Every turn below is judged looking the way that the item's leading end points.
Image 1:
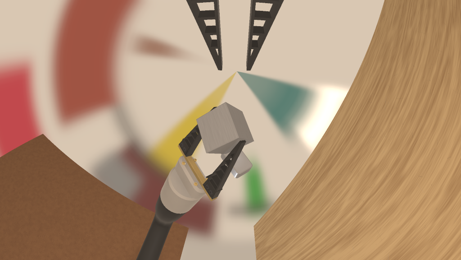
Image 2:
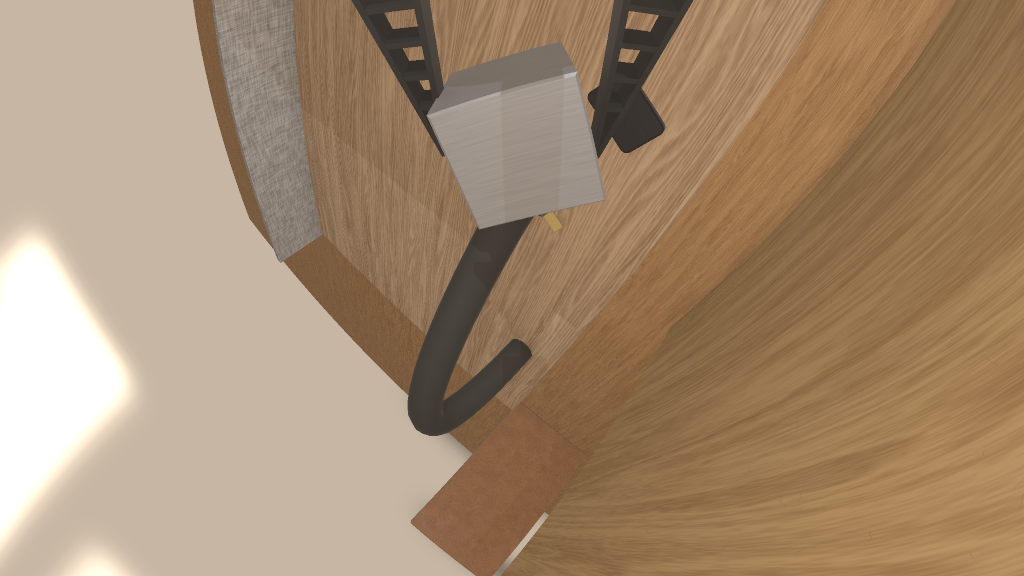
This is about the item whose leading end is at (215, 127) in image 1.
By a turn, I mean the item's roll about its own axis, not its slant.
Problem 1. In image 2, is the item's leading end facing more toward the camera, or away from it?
Away

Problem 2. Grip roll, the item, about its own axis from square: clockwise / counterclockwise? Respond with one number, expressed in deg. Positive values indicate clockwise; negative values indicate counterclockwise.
-17
